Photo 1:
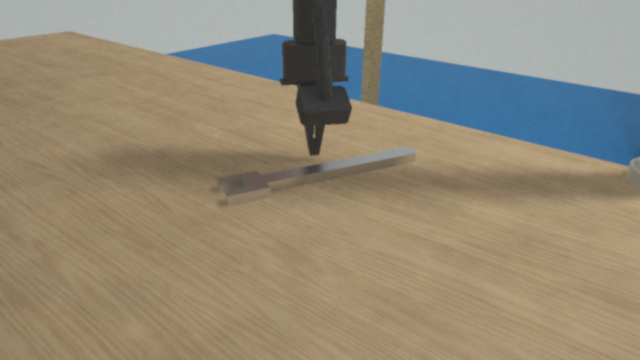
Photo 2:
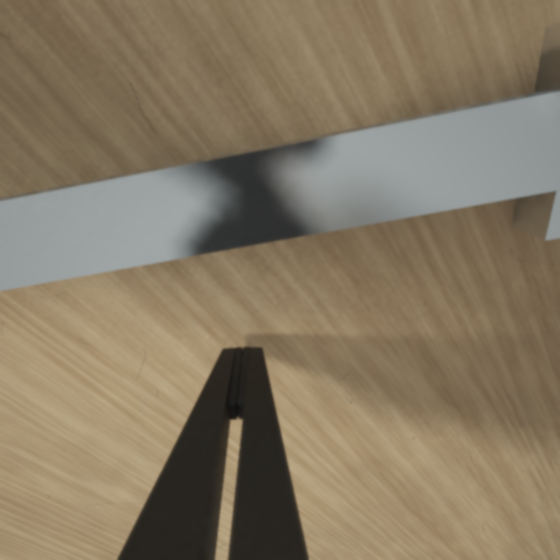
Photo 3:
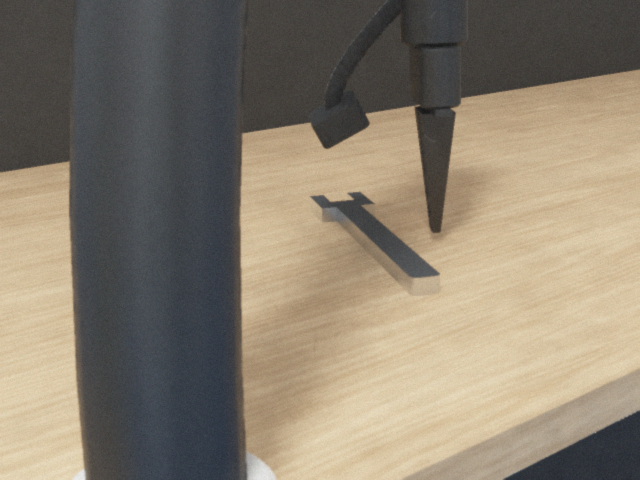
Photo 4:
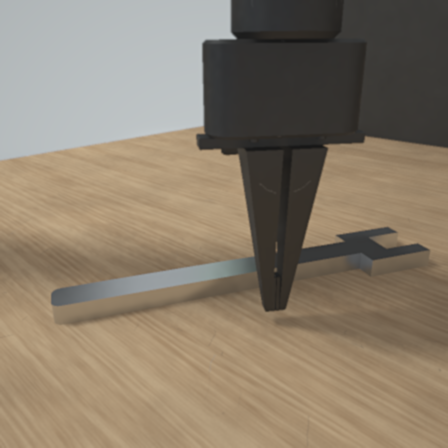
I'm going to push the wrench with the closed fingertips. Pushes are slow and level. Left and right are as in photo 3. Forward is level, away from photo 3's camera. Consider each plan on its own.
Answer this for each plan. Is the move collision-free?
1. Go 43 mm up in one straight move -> Yes.
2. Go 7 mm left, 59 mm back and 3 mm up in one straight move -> Yes.
